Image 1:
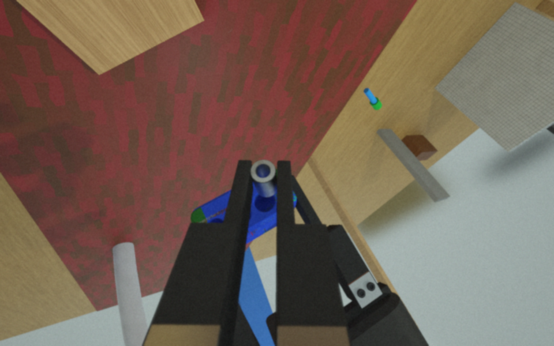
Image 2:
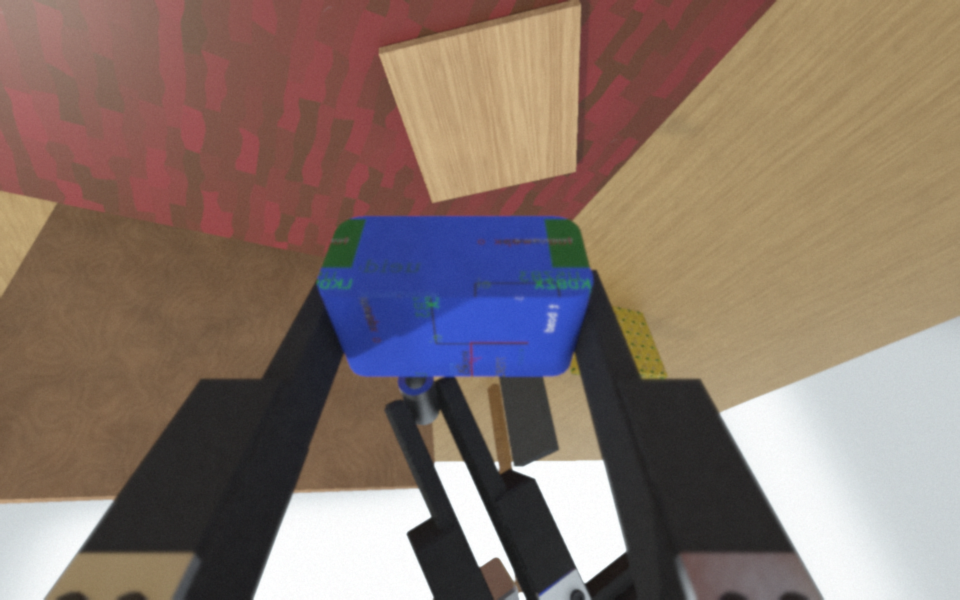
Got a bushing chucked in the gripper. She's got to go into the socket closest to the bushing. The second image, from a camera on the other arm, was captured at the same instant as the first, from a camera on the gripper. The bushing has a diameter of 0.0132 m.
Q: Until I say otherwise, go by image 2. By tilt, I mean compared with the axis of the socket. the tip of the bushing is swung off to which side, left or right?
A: left
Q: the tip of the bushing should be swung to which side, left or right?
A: right
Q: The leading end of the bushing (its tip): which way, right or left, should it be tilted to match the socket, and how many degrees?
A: Right, 2°
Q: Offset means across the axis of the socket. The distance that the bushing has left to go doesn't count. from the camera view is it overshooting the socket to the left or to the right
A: to the left
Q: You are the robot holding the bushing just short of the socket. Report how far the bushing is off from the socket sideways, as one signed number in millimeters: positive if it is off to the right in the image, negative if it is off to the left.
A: -3.1 mm
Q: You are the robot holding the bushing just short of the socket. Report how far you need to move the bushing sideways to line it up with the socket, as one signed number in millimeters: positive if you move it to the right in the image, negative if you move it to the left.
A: +3.1 mm
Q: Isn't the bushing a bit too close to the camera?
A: No
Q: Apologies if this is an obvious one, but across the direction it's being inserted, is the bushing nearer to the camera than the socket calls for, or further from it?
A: further
